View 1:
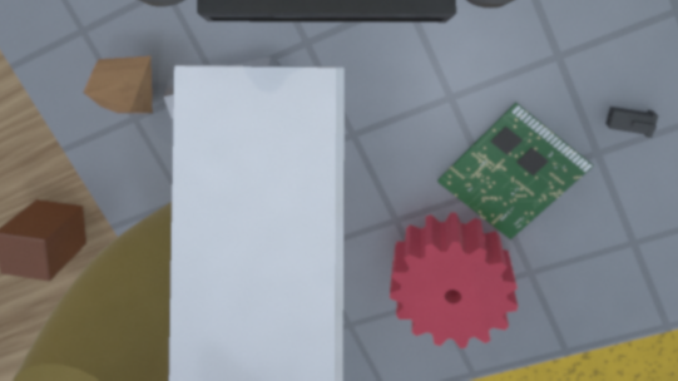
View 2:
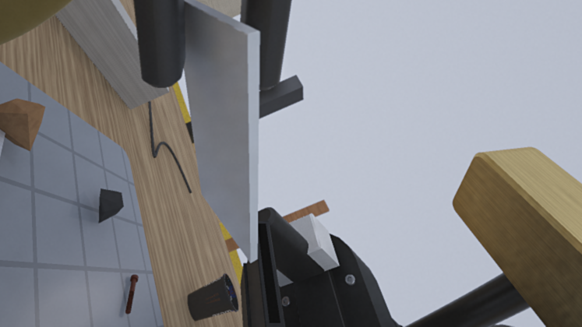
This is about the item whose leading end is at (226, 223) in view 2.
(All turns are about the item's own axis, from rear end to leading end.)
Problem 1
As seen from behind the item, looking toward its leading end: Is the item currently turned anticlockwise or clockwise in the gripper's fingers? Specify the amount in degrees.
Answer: anticlockwise, 29.6 degrees
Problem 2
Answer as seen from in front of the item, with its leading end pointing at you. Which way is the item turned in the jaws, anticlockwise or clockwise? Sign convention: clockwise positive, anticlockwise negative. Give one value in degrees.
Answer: 29.6
